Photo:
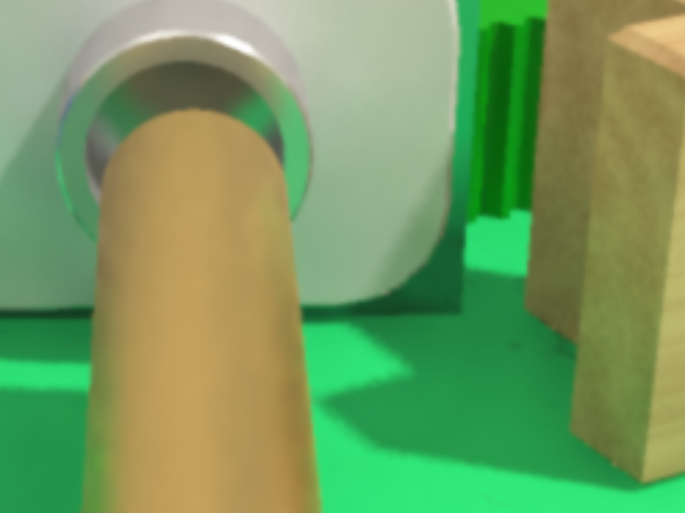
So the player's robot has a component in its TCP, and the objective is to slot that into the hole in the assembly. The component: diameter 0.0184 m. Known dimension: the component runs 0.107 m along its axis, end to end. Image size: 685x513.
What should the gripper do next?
Shift the component 1 mm to the left. Then guide it straight in.
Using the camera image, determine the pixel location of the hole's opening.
(184, 159)
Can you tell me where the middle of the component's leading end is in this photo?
(194, 201)
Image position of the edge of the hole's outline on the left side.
(84, 159)
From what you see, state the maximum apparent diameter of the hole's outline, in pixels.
200
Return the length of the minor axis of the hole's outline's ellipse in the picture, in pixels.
191
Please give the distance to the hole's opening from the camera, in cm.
24.1 cm
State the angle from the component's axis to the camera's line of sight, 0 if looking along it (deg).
23
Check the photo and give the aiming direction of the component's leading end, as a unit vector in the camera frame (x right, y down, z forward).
[-0.03, -0.59, 0.81]
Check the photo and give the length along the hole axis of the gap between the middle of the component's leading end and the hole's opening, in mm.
10
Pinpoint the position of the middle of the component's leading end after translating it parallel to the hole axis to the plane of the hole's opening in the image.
(193, 160)
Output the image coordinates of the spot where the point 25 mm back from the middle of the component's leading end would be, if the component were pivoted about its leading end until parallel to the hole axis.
(195, 312)
